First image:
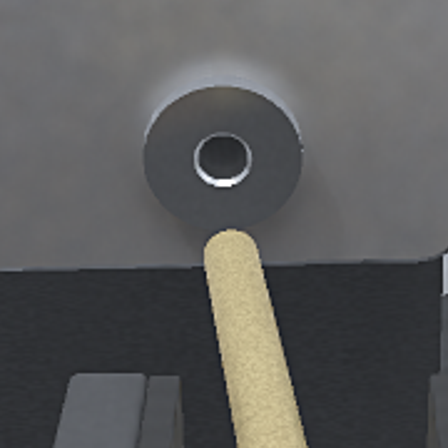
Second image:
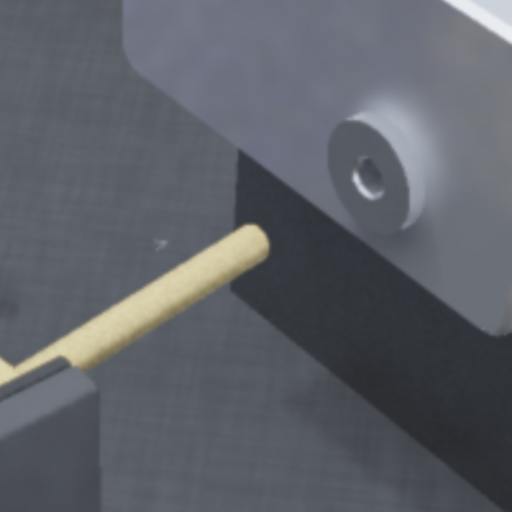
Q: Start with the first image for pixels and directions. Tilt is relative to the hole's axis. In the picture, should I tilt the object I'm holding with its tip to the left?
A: No
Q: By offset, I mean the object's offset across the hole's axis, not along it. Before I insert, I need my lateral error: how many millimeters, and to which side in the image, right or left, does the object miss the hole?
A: 1 mm, right
